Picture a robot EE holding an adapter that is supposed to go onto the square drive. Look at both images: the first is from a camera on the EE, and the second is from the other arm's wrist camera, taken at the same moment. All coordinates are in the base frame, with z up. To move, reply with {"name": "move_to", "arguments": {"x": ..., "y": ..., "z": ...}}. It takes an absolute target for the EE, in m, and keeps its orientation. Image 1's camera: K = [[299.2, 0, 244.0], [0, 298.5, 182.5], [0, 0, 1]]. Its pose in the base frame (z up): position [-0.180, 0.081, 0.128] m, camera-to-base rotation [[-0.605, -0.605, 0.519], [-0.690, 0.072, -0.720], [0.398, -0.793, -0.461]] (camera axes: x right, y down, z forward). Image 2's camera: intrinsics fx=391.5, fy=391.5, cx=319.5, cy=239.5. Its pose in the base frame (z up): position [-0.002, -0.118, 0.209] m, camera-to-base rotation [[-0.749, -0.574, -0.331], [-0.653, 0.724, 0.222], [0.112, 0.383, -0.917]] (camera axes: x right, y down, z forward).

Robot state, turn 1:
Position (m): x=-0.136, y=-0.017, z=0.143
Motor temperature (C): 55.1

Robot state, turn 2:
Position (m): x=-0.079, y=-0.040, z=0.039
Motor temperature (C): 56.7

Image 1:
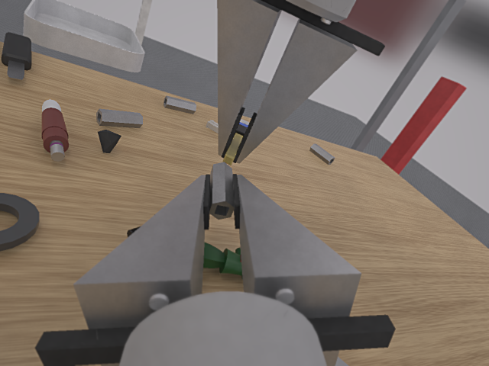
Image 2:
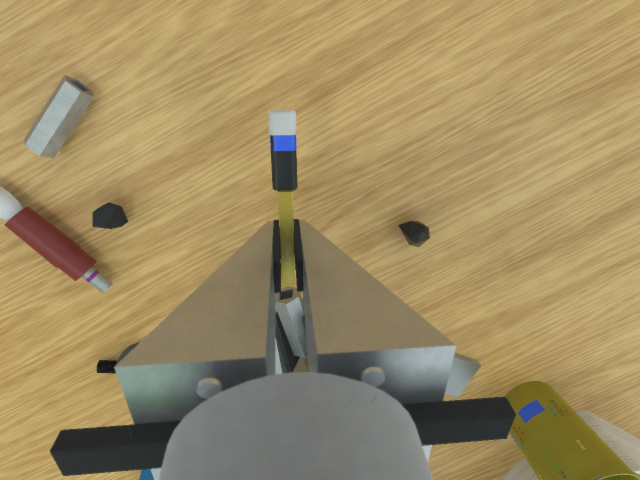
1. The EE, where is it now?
x=-0.079, y=-0.040, z=0.039
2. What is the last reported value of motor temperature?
56.7 C
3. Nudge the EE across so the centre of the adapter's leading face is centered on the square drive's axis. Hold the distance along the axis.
{"name": "move_to", "arguments": {"x": -0.080, "y": -0.041, "z": 0.043}}
